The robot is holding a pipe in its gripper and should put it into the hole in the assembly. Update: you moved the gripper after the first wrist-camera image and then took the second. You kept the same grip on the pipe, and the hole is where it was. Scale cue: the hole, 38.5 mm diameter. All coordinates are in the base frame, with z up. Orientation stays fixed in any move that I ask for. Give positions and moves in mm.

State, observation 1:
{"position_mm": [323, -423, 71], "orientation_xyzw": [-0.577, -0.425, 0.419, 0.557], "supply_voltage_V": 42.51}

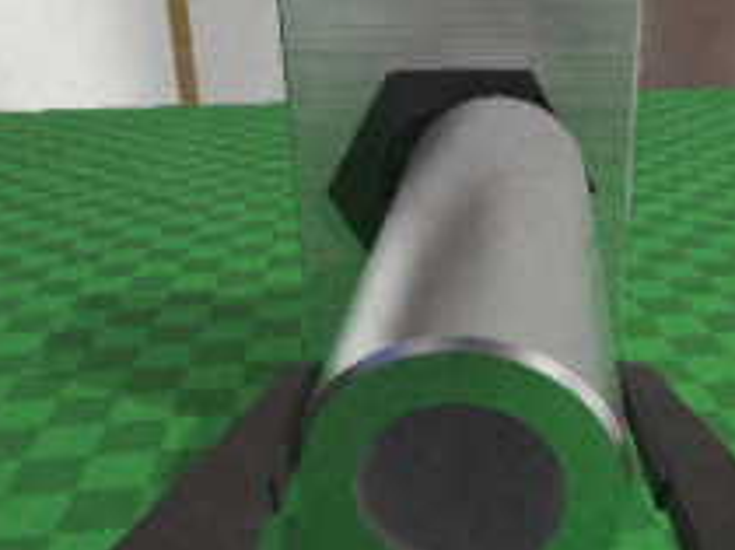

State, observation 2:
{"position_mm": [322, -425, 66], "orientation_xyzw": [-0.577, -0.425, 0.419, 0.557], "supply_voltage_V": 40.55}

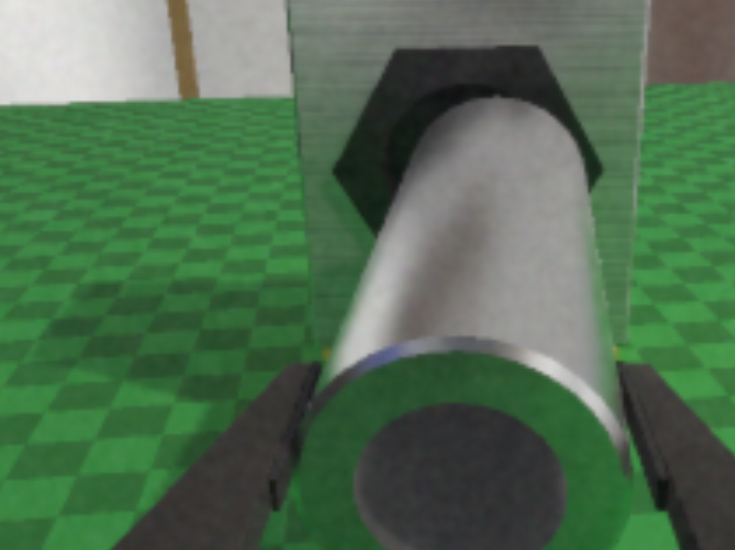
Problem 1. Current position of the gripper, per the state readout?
[322, -425, 66]

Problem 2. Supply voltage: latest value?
40.55 V

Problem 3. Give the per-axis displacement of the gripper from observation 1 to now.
[-1, -2, -5]

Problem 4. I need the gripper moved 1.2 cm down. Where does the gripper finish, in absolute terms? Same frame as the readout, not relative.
[322, -425, 54]
